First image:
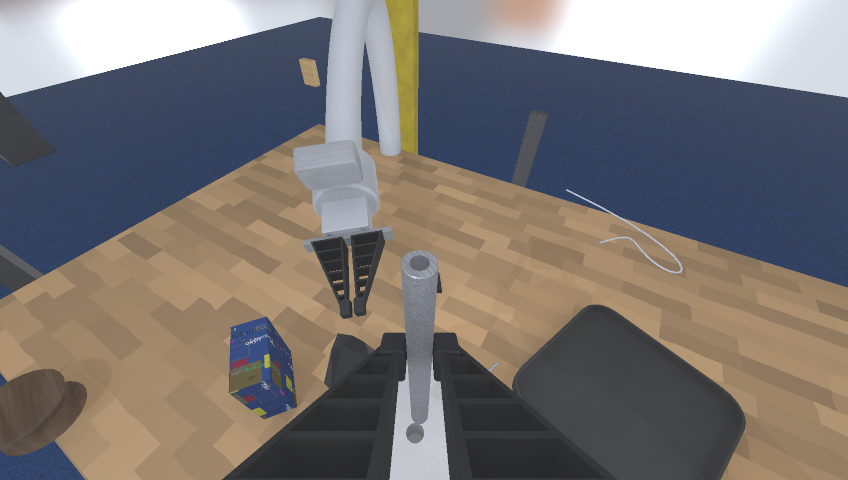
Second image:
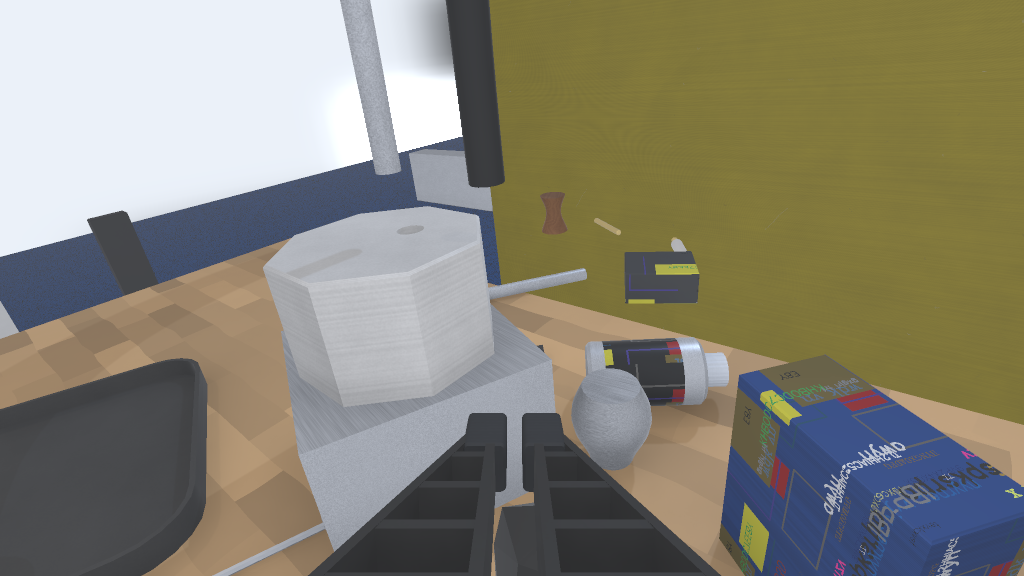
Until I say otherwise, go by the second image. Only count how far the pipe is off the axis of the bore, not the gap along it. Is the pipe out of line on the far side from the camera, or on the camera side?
On the camera side, 3 mm.

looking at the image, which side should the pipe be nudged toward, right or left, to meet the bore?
right

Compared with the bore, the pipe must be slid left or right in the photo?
Right

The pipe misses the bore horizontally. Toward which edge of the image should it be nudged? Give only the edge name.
right
